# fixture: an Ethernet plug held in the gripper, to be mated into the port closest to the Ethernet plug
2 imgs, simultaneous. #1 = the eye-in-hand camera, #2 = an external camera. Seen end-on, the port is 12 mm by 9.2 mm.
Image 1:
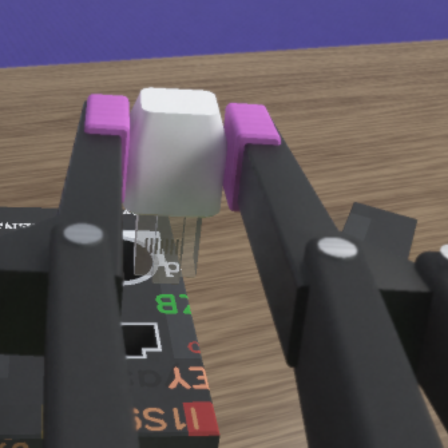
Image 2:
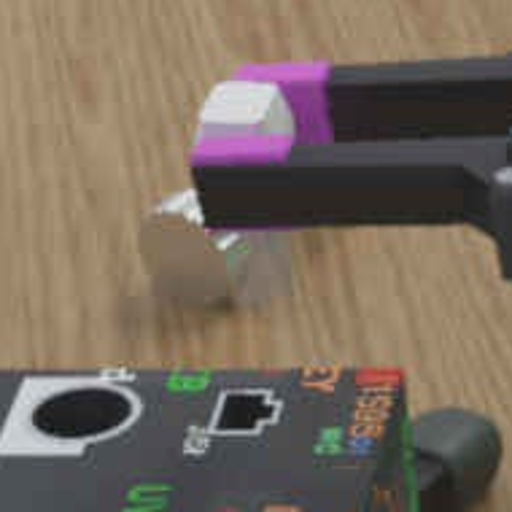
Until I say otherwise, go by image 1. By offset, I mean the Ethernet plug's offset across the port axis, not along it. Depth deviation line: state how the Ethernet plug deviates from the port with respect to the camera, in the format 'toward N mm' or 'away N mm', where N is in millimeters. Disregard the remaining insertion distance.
toward 4 mm

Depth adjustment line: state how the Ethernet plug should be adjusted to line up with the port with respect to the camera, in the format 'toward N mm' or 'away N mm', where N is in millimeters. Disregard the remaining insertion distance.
away 4 mm

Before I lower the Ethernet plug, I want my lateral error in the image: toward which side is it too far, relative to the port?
The right.

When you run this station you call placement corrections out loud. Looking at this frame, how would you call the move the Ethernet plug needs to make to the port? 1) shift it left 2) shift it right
1

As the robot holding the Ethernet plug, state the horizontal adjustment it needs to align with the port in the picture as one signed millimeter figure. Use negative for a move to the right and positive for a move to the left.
+6 mm

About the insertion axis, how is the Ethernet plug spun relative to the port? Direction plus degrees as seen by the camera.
CW 4°

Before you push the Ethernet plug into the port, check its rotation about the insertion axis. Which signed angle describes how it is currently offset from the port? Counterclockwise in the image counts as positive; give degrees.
-4°
